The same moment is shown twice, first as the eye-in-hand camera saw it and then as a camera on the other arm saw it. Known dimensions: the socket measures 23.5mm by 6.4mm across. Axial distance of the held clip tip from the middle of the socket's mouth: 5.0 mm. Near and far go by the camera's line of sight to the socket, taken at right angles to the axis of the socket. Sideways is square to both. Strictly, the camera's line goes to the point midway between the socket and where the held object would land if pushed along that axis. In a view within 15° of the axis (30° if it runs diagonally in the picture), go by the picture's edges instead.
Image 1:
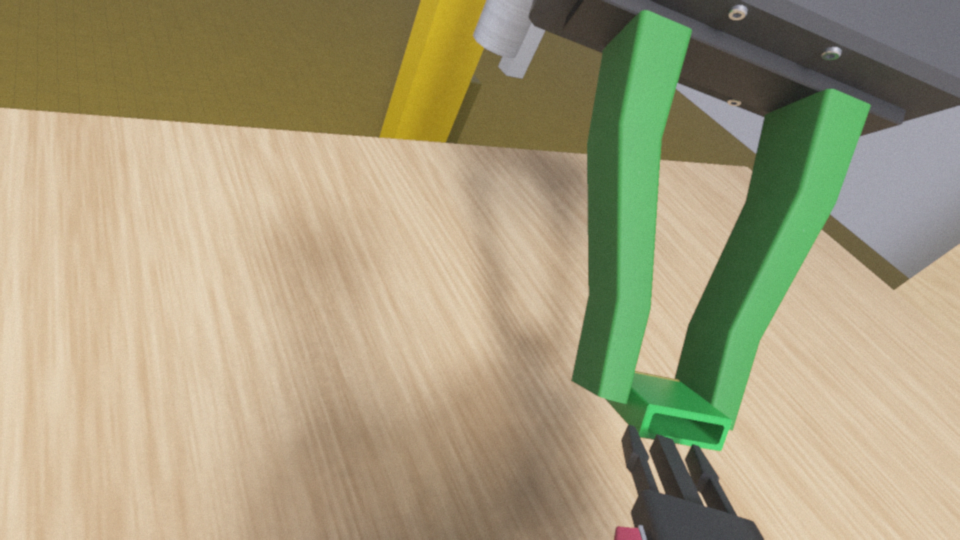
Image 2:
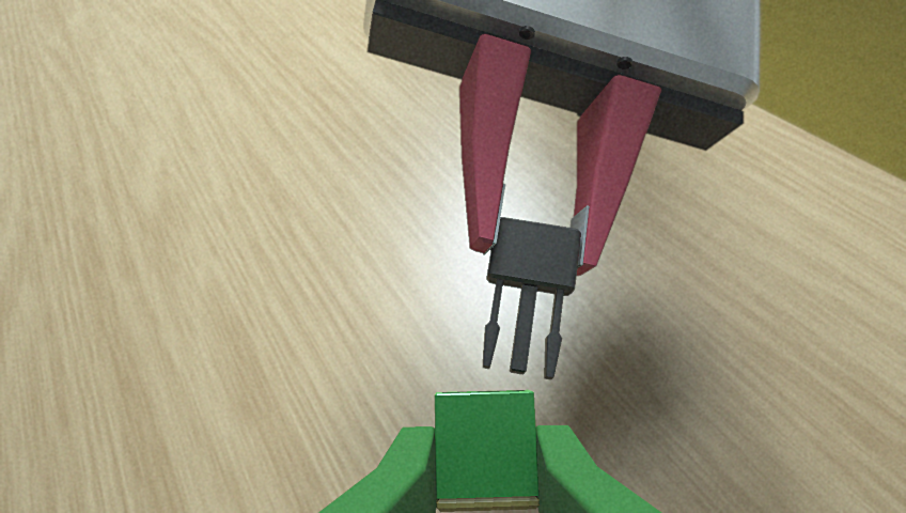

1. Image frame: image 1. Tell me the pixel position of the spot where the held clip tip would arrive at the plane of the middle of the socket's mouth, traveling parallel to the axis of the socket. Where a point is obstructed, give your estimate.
(651, 434)

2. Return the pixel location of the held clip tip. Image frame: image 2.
(517, 372)

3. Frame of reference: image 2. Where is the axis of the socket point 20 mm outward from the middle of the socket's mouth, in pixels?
(480, 320)

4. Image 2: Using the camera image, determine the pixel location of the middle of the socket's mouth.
(483, 391)

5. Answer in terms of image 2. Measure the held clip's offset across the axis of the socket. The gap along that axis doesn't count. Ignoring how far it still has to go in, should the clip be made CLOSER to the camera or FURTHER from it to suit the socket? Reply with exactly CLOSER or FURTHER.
CLOSER

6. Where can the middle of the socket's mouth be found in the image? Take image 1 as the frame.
(686, 429)

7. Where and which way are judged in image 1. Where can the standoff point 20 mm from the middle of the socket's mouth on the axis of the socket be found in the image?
(731, 469)

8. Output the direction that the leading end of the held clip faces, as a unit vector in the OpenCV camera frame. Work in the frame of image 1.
[0.09, -0.28, 0.96]

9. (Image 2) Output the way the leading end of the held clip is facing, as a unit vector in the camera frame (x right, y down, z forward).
[-0.17, 0.93, -0.32]

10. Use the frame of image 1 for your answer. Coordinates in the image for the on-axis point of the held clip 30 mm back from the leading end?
(697, 530)

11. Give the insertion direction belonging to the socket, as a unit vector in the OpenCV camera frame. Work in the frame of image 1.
[-0.15, -0.18, 0.97]

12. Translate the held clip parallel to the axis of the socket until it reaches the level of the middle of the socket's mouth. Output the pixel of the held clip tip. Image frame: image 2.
(518, 390)

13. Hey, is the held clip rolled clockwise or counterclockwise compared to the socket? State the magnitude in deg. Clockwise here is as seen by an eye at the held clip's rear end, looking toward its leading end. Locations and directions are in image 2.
clockwise, 1.4 degrees

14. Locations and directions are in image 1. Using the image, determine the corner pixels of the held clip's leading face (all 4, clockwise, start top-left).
(627, 424), (700, 446), (691, 462), (620, 441)

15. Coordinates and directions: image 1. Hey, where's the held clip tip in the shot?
(660, 443)

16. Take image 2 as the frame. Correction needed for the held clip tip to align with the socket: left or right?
left

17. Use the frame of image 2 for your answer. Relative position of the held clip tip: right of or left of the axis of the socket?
right

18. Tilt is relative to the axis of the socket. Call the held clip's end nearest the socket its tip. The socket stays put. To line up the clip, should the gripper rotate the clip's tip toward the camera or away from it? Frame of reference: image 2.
Rotate the tip 9.9° away from the camera.

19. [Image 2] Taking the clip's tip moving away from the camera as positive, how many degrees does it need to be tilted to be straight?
9.9°

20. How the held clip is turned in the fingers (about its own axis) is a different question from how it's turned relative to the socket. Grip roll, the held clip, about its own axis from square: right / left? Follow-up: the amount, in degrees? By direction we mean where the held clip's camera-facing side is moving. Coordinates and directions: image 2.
left, 13.3 degrees

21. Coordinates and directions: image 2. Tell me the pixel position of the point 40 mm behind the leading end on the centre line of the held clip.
(535, 245)

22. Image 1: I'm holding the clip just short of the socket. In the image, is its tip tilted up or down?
Up

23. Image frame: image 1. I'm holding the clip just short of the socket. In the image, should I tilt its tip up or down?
Down
